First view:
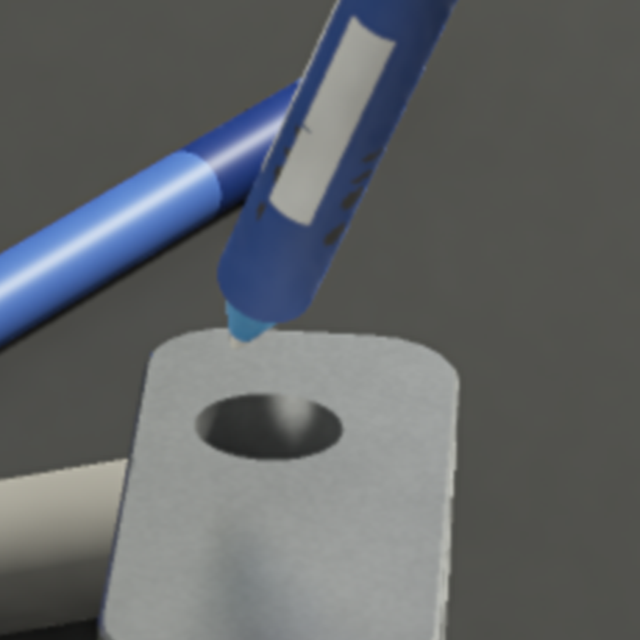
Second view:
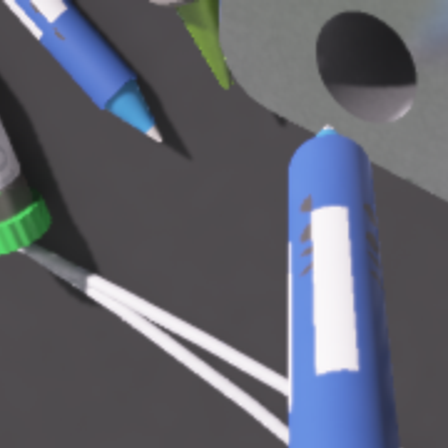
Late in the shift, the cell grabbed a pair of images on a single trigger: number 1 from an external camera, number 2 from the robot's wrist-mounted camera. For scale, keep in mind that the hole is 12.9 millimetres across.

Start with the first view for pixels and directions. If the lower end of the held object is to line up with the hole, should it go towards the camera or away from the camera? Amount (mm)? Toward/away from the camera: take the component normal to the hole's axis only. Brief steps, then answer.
The first view: leading end at (235, 345), hole at (268, 426)
The second view: leading end at (327, 129), hole at (365, 68)
Let g be the gap along the axis, d the offset away from the first view's camera, and s the offset to the right in the first view
s ≈ -3.1 mm
In the first view it looks 6.8 mm out along the axis: 0.89 g + 0.45 d = 6.8
In the second view it looks 1.9 mm across the axis (down is positive): -0.84 d - 0.54 s = 1.9
Solving: g = 7.8 mm, d = -0.3 mm
Answer: away, 0.3 mm

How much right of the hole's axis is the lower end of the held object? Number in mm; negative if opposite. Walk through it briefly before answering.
Leading end at (235, 345), hole at (268, 426)
Gap along the axis ≈ 7.8 mm
Pushed straight in, it lands at (232, 427)
Its miss has a component of 35.7 px left
Scale that way ≈ 11.63 px/mm
Offset = 35.7 / 11.63 = 3.1 mm
Answer: -3.1

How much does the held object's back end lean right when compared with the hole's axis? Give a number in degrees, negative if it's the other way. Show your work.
Leading end at (235, 345)
30 mm back along its center line: (324, 155)
If it were straight, that would be at (246, 19)
The difference has a component of 82.0 px right
At about 12.2 px/mm, that's 82.0 / 12.2 = 6.7 mm
Its back end leans asin(6.7 / 30) = 13° that way, so its leading end points left
Answer: +13

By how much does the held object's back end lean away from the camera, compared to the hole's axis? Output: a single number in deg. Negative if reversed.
-32
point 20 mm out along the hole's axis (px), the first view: (276, 215)
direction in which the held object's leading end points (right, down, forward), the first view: [-0.21, 0.46, 0.86]
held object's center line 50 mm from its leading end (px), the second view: (341, 394)
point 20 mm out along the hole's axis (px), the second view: (265, 163)
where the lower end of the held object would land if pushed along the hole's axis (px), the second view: (364, 93)
